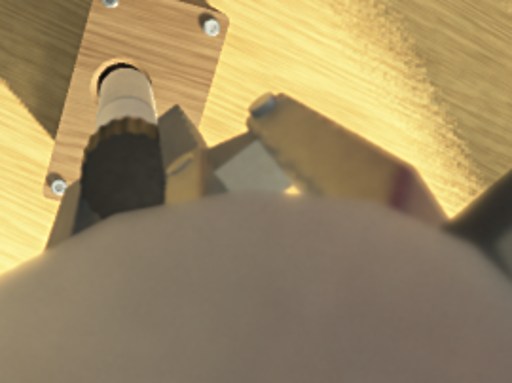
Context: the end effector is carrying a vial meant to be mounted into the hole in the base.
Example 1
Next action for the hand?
Shift the vial 2 mm left and 2 mm down in the image. Then slide it straight in.
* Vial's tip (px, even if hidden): (125, 93)
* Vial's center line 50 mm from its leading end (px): (127, 132)
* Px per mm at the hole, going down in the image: 2.9
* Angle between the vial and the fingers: 1°
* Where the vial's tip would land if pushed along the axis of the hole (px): (126, 83)
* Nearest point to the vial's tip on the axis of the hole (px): (119, 98)
